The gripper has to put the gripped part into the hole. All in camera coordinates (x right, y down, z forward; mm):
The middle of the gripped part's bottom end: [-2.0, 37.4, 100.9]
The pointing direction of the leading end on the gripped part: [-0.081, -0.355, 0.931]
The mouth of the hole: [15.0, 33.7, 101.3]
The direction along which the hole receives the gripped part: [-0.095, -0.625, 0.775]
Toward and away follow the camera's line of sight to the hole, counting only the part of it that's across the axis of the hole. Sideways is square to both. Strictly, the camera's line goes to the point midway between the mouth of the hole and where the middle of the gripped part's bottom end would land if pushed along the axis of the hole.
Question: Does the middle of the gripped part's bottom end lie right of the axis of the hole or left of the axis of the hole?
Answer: left
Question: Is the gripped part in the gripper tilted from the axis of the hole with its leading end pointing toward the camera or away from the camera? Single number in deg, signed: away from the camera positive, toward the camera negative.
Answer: 18
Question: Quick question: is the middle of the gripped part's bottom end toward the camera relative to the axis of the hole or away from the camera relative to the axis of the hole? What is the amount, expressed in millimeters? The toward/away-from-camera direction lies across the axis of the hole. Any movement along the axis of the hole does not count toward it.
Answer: away, 0.4 mm
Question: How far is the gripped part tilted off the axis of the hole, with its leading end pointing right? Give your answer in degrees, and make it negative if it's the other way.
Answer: -2
